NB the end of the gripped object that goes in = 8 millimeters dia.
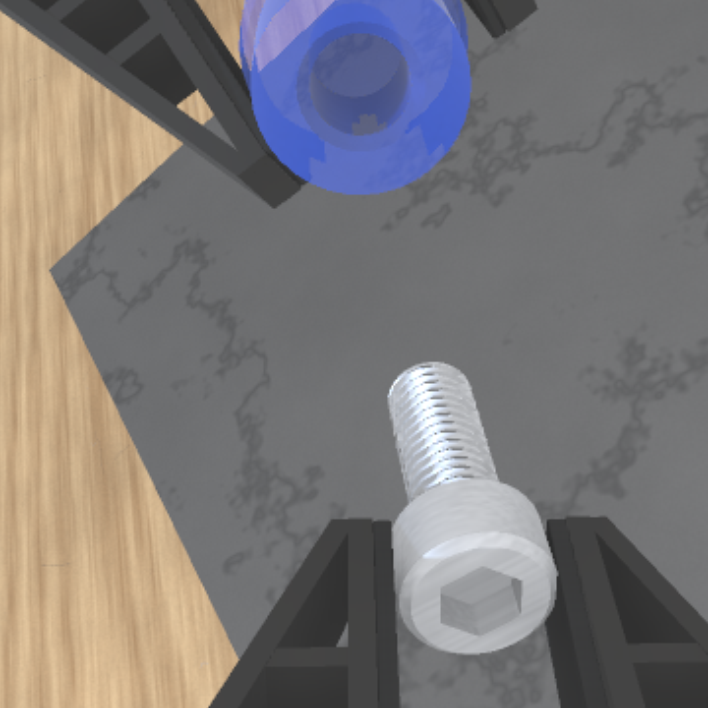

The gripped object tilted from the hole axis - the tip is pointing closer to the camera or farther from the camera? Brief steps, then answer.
If it were straight, the gripped object would be seen about 26° from end-on
It's seen about 35° from end-on
Its rear end leans 35 - 26 = 9° farther from the camera, so its tip points closer to the camera
Final answer: Closer
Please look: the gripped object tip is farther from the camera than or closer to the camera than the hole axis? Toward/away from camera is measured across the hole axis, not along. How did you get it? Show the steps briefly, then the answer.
Tip at [429, 395], hole at [361, 88]
Gap along the axis ≈ 0.7 mm
Pushed straight in, it lands at [428, 392]
Its miss has a component of 310.8 px farther from the camera
Scale that way ≈ 10.78 px/mm
Offset = 310.8 / 10.78 = 28.8 mm
Final answer: Farther
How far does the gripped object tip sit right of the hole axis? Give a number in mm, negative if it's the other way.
+0.9
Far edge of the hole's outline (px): [370, 137]
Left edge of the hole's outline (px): [310, 98]
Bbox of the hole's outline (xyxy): [309, 36, 412, 138]
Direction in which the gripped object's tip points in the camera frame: [-0.11, -0.58, 0.81]
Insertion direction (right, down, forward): [-0.05, -0.45, 0.89]
